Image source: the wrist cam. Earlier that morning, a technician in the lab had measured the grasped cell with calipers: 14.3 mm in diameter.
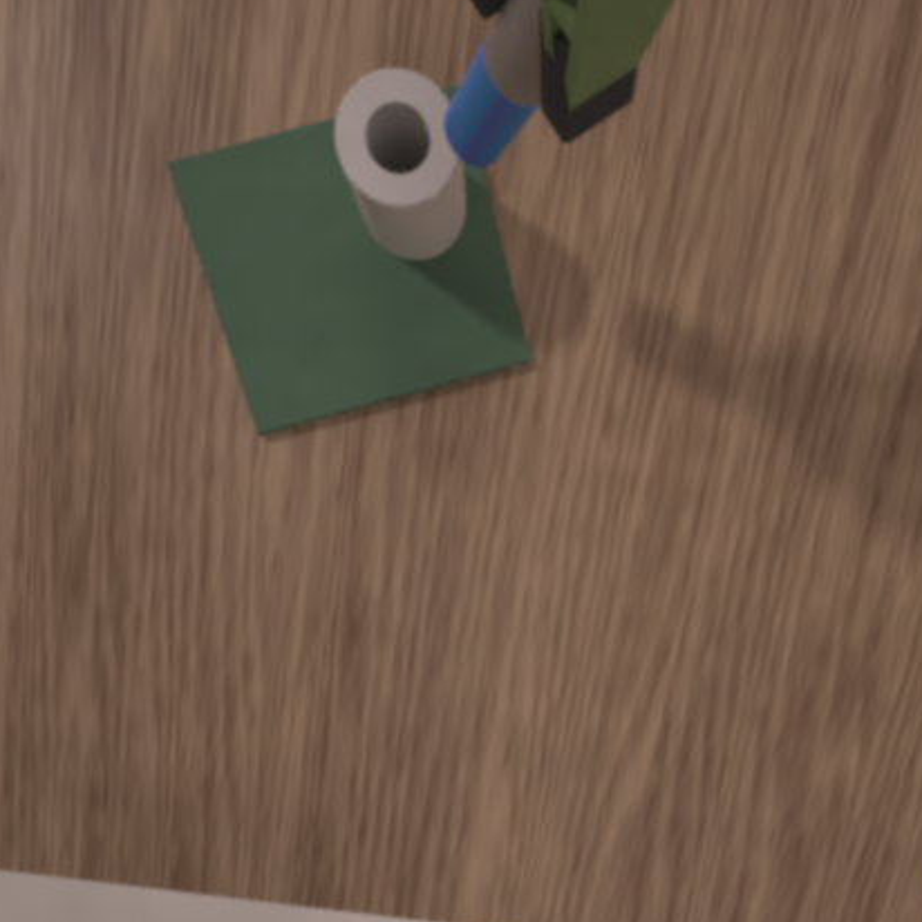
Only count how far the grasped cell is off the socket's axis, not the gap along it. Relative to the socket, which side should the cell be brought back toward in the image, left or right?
Left
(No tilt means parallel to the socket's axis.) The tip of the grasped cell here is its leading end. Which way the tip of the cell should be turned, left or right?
It should be turned to the right.
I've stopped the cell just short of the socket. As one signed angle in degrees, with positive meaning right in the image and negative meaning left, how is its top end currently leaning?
19.3°
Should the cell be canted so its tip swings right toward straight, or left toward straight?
Right
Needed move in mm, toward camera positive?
-5 mm
